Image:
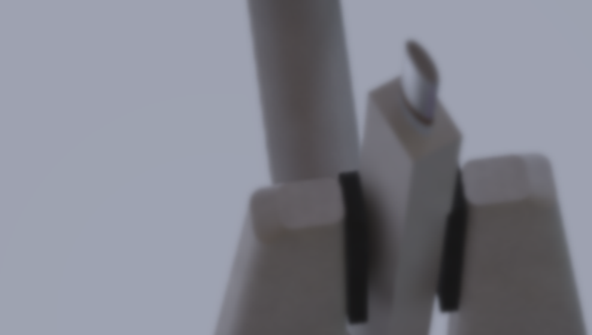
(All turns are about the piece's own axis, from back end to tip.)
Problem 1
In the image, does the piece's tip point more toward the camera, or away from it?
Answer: Toward

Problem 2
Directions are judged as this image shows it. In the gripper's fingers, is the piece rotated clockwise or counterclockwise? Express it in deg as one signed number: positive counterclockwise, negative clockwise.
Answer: 22

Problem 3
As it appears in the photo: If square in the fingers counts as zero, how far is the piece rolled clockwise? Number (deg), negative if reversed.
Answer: -22

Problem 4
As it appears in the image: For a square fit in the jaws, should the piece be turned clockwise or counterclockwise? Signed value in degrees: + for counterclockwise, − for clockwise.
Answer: -22

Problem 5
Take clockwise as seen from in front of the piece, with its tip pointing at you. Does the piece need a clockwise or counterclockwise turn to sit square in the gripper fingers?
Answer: Clockwise
